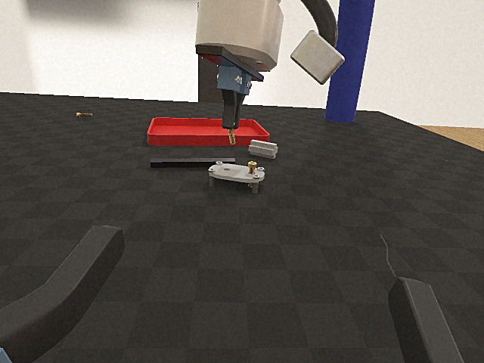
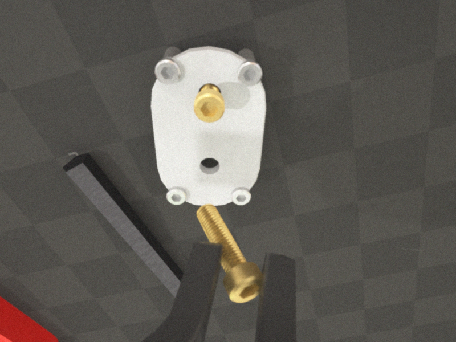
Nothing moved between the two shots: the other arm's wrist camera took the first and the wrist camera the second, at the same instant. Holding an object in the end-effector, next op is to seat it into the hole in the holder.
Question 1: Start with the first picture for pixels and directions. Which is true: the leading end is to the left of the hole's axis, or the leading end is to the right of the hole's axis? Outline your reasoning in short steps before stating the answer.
Leading end at (232, 142), hole at (226, 169)
Gap along the axis ≈ 25.7 mm
Pushed straight in, it lands at (231, 169)
Its miss has a component of 4.6 px right
Scale that way ≈ 1.08 px/mm
Offset = 4.6 / 1.08 = 4.3 mm
=> Right

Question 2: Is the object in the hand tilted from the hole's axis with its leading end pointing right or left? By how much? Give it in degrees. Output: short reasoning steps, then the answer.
Leading end at (232, 142)
10 mm back along its center line: (231, 133)
If it were straight, that would be at (233, 131)
The difference has a component of 1.7 px left
At about 1.14 px/mm, that's 1.7 / 1.14 = 1.5 mm
Its back end leans asin(1.5 / 10) = 9° that way, so its leading end points right
=> Right, 9°

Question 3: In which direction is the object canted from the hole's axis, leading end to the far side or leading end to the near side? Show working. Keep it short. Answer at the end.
If it were straight, the object would be seen about 75° from end-on
It's seen about 54° from end-on
Its back end leans 75 - 54 = 21° to the near side, so its leading end points to the far side
=> Far side

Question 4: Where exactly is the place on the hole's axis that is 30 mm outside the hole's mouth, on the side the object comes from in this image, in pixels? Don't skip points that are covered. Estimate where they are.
(228, 137)

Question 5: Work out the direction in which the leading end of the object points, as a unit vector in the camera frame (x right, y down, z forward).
[0.09, 0.73, 0.68]

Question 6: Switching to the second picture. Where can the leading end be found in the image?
(205, 210)

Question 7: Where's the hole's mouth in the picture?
(209, 166)

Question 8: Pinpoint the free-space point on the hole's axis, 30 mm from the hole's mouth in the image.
(207, 236)

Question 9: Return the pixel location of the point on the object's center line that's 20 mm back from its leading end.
(241, 276)

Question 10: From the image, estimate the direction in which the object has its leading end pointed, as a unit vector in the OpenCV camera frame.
[-0.41, -0.57, 0.71]

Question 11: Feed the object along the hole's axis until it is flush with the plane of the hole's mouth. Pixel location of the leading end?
(207, 154)
